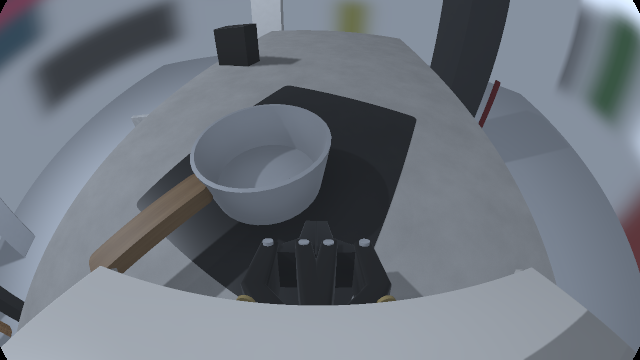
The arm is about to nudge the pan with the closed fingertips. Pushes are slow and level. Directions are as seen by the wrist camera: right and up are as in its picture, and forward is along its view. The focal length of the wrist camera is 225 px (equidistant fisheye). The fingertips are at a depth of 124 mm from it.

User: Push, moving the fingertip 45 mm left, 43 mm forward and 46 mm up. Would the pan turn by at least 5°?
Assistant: No

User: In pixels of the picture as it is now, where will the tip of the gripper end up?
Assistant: (258, 161)

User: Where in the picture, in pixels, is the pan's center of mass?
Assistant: (256, 169)

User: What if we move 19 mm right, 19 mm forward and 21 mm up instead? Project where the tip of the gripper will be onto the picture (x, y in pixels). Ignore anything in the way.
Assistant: (345, 197)

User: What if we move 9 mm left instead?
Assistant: (300, 235)

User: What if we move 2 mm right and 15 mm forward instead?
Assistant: (320, 230)
